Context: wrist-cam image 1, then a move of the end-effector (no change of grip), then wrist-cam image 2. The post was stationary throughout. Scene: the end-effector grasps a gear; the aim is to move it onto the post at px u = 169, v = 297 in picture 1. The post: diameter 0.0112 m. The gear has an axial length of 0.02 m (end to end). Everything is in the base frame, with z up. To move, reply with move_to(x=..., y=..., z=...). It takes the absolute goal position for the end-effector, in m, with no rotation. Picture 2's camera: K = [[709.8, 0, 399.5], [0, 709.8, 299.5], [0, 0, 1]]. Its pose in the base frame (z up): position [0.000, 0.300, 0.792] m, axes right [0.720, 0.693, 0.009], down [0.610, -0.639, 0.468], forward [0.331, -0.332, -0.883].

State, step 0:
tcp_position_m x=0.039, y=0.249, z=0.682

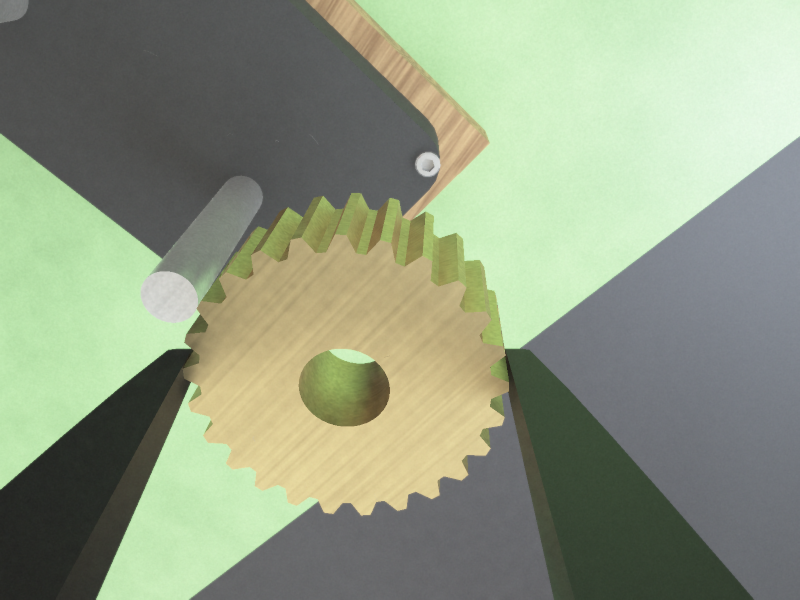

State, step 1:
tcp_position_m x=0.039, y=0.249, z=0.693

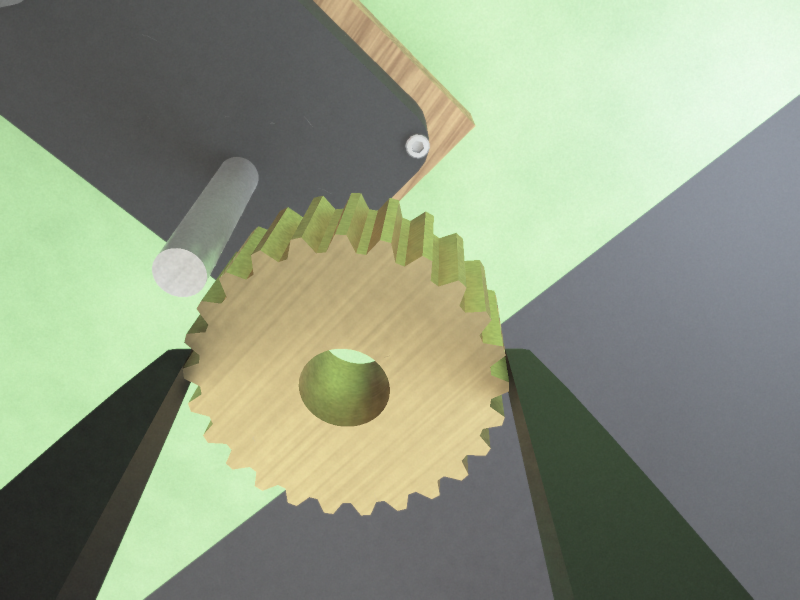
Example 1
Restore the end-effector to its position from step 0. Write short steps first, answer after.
Now at x=0.039, y=0.249, z=0.693
Move by x=0.000, y=0.000, z=-0.011
x: 0.039 + 0.000 = 0.039
y: 0.249 + 0.000 = 0.249
z: 0.693 - 0.011 = 0.682
So: move_to(x=0.039, y=0.249, z=0.682)

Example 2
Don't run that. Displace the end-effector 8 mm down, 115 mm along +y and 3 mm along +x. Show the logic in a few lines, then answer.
Now at x=0.039, y=0.249, z=0.693
Move by x=0.003, y=0.115, z=-0.008
x: 0.039 + 0.003 = 0.042
y: 0.249 + 0.115 = 0.364
z: 0.693 - 0.008 = 0.685
So: move_to(x=0.042, y=0.364, z=0.685)
